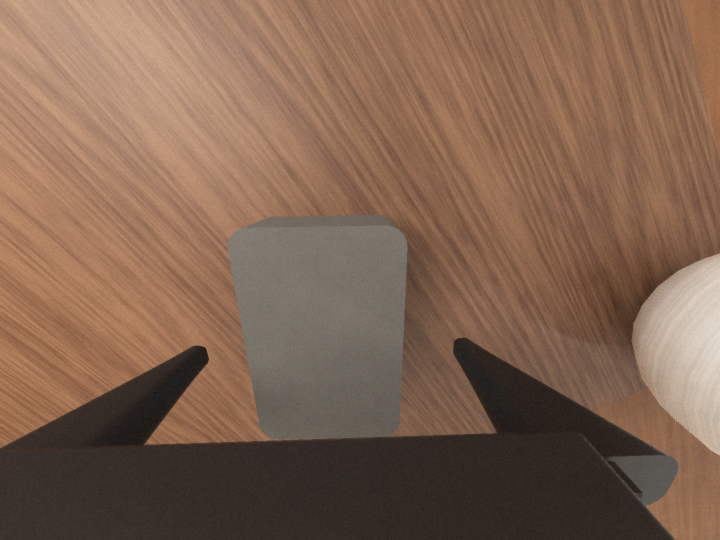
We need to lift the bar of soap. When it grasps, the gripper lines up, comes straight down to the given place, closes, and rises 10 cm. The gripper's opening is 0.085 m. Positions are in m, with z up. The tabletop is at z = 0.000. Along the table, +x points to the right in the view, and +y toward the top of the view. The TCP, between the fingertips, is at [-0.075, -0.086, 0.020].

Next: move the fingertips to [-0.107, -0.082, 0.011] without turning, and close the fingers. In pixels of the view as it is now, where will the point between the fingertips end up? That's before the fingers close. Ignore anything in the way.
[248, 328]

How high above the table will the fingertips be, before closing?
0.011 m

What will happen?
A finger hits the bar of soap on the way in.

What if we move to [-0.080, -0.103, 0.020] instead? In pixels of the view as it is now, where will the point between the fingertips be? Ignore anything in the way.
[318, 389]

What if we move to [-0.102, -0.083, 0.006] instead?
[264, 322]

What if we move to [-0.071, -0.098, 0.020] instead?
[343, 378]

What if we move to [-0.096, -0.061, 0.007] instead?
[275, 269]
